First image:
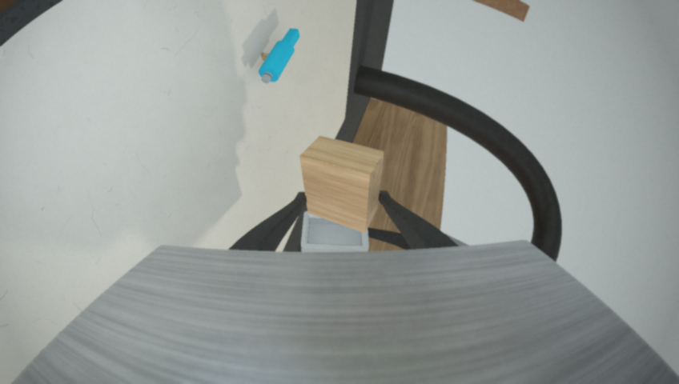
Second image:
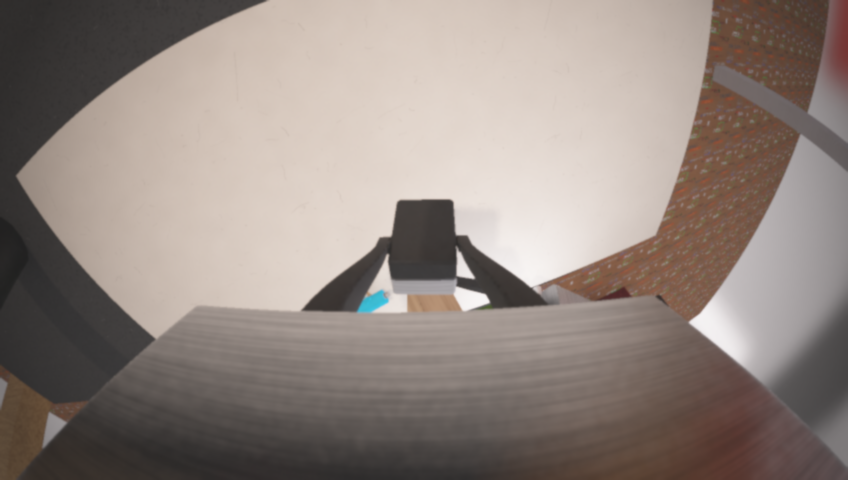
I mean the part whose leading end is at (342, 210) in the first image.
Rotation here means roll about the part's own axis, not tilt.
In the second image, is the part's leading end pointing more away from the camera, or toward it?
toward
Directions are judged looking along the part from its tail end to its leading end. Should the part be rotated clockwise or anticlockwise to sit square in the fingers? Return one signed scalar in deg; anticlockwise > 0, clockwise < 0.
26
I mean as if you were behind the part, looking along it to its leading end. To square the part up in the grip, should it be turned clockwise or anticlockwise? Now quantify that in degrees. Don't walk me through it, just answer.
anticlockwise, 26°
